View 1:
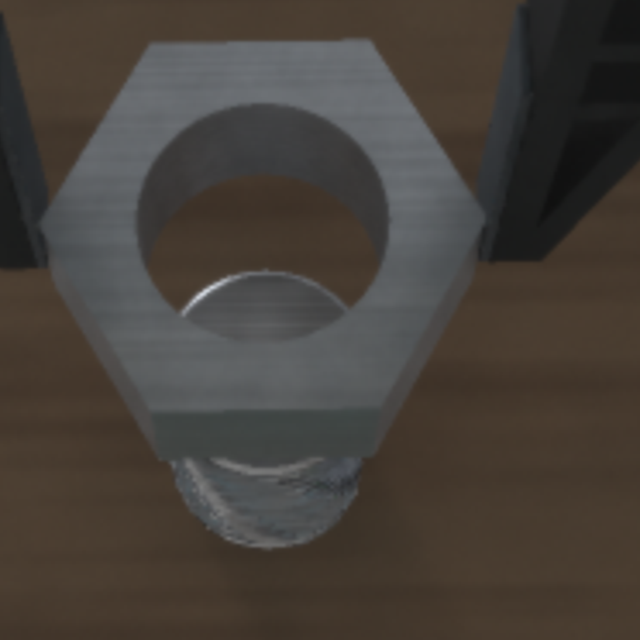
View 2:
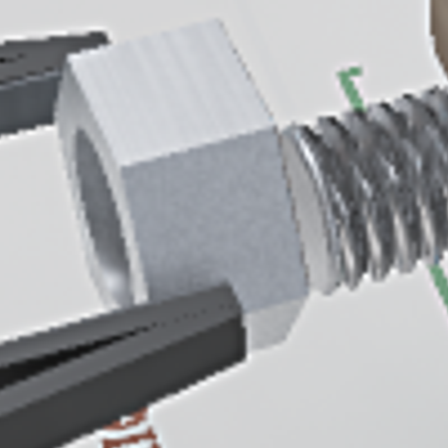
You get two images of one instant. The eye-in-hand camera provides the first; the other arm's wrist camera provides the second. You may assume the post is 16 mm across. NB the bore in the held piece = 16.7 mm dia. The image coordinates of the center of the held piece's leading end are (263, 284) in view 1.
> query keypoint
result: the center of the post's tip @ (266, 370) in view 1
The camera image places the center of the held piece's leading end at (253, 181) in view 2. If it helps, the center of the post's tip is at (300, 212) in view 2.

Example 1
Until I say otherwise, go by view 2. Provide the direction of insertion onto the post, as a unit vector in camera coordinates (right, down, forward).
[0.92, -0.23, 0.30]

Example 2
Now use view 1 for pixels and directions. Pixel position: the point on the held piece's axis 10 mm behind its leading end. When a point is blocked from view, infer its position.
(262, 238)

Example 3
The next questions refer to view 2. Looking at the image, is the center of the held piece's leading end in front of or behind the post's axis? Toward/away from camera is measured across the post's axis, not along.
in front

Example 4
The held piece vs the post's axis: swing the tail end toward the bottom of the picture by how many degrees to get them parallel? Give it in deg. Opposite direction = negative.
0

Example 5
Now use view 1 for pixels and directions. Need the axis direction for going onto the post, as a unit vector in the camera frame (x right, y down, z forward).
[0.01, 0.30, 0.95]

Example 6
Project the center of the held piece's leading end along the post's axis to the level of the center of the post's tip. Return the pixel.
(263, 301)

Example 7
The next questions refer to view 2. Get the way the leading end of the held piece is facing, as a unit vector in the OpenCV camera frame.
[0.92, -0.23, 0.30]

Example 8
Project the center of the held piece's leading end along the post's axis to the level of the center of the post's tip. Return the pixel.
(298, 169)

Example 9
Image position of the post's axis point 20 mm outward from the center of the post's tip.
(82, 273)

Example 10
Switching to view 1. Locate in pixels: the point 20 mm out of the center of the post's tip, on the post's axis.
(265, 285)

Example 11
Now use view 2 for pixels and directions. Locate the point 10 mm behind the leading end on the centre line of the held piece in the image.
(143, 211)

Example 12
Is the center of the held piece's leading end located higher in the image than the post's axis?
yes

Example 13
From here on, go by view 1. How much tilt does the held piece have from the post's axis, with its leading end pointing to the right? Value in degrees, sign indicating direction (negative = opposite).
0
